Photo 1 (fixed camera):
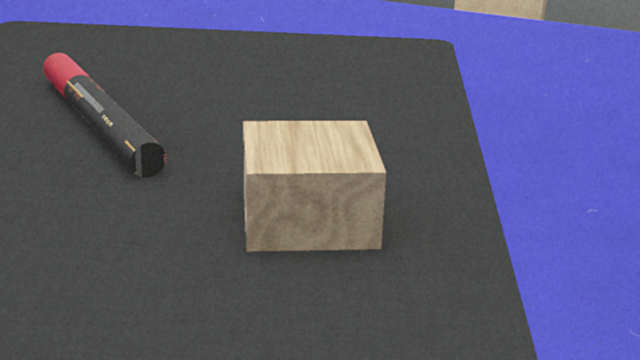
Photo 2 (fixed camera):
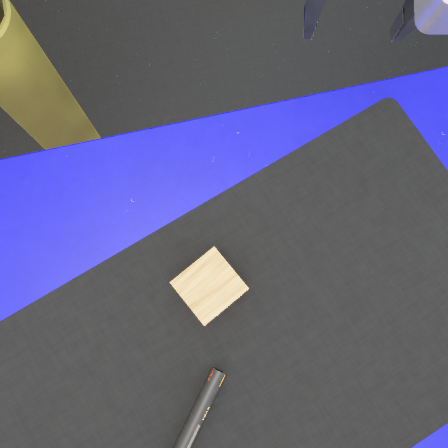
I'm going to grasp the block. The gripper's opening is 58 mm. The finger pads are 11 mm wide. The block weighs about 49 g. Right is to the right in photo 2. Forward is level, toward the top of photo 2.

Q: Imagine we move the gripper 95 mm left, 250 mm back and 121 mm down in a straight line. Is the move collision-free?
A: Yes.
